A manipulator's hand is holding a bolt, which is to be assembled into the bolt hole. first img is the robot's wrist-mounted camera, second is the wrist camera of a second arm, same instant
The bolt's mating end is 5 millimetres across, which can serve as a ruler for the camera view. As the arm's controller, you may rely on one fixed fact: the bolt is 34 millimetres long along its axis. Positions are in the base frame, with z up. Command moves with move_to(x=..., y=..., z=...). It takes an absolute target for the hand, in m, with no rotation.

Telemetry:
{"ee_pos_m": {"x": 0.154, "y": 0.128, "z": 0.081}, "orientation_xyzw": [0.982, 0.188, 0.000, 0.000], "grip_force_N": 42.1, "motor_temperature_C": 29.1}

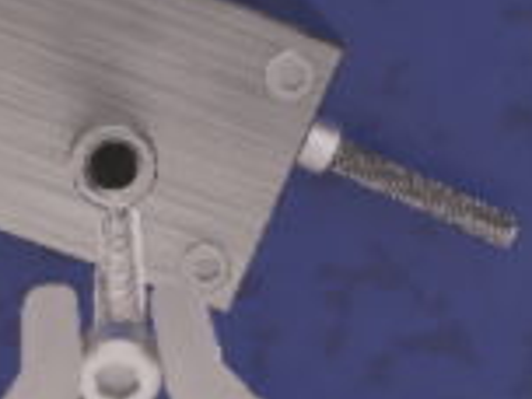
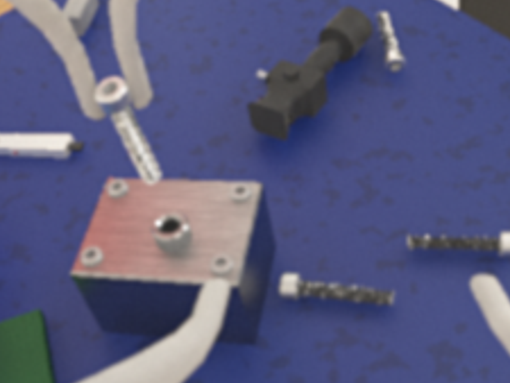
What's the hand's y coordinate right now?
0.128
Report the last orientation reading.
[0.982, 0.188, 0.000, 0.000]
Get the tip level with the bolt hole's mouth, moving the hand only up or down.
move_to(x=0.154, y=0.128, z=0.061)
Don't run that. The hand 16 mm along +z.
move_to(x=0.154, y=0.128, z=0.097)
